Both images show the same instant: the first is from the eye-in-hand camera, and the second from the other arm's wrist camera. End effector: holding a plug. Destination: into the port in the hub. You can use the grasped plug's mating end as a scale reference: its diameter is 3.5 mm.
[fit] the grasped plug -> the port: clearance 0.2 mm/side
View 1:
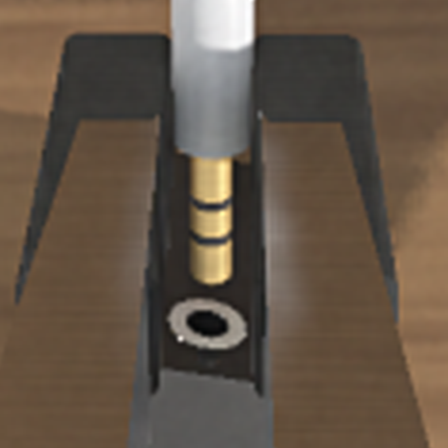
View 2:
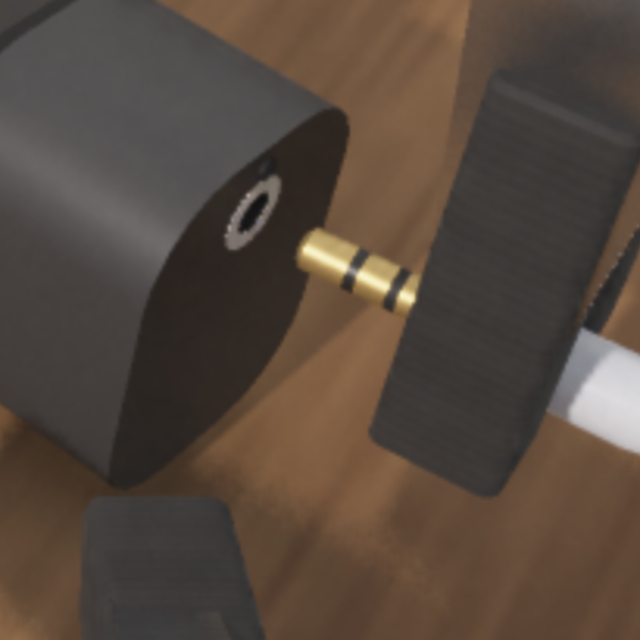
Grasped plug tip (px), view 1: (211, 276)
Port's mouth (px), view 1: (207, 324)
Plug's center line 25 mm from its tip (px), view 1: (212, 21)
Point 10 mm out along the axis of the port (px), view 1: (226, 229)
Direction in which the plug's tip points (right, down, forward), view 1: [0.00, 0.93, 0.37]
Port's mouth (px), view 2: (253, 213)
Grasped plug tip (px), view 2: (303, 245)
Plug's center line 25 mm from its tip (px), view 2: (604, 389)
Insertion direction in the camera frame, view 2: [-0.72, -0.52, 0.46]
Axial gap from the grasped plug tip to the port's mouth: 4.7 mm
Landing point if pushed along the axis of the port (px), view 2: (255, 214)
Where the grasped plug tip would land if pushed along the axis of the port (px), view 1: (203, 320)
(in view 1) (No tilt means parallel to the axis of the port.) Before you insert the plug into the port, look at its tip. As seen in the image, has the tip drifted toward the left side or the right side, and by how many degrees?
The right side, 9 degrees
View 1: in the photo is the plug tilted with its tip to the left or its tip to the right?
right
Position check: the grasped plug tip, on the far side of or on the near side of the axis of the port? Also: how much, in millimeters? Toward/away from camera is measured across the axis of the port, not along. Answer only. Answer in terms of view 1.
Far side, 0.4 mm
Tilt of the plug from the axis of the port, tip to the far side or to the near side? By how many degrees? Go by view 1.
Far side, 1°
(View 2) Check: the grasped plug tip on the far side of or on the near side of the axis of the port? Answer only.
Far side
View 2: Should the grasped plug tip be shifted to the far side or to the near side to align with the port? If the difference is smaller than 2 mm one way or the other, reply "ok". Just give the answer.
ok
